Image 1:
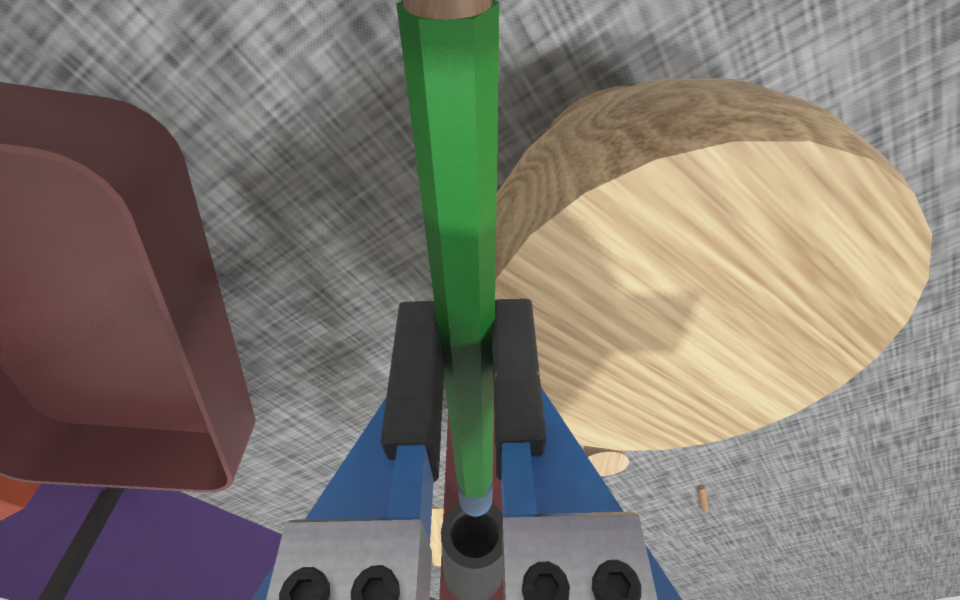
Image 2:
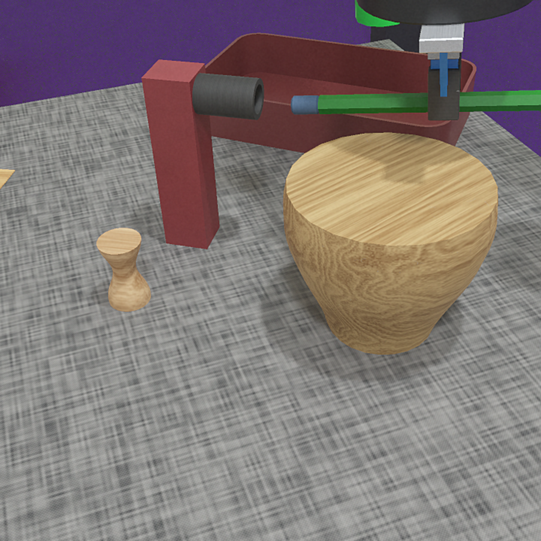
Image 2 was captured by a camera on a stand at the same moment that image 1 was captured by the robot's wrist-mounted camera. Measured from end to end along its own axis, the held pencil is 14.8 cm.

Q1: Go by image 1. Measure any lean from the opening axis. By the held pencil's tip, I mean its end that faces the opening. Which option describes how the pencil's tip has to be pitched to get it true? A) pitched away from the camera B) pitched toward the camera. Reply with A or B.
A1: B
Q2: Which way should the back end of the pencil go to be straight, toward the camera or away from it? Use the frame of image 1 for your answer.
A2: Away from the camera, by 6°.
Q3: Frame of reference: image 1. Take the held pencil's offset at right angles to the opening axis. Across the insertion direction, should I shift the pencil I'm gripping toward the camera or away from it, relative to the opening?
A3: I should shift it toward the camera.
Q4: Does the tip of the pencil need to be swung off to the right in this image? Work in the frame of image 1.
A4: No.
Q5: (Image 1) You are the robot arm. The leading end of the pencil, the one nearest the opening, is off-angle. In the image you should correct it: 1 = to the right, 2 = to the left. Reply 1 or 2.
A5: 2
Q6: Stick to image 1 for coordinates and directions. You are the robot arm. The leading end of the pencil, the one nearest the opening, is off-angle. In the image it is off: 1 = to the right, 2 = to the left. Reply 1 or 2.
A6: 1
